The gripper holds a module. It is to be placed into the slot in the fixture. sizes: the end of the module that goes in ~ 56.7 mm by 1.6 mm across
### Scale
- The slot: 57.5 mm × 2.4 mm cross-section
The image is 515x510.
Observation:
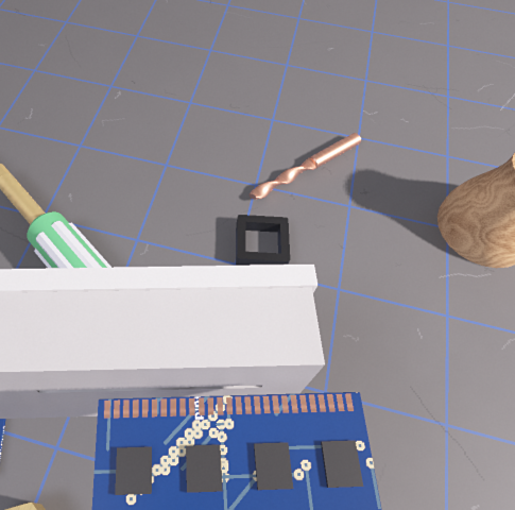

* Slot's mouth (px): [151, 389]
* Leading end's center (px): [230, 396]
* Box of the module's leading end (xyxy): [102, 391, 356, 400]
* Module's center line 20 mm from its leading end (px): [236, 499]
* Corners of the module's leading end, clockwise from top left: [102, 398], [356, 391], [353, 393], [103, 400]
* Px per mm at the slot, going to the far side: 1.0
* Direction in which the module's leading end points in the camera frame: [-0.03, -0.89, 0.46]
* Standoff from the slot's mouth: 6.6 mm
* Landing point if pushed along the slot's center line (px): [228, 365]

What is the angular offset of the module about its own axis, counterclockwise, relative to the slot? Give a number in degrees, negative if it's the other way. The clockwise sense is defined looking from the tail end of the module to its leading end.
0

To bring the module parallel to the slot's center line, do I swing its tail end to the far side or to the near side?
Near side

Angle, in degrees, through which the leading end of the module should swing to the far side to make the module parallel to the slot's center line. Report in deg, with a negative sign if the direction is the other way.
2

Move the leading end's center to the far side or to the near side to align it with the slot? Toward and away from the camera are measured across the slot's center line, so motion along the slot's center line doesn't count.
Far side

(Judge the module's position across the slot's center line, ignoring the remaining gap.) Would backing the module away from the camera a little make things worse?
No
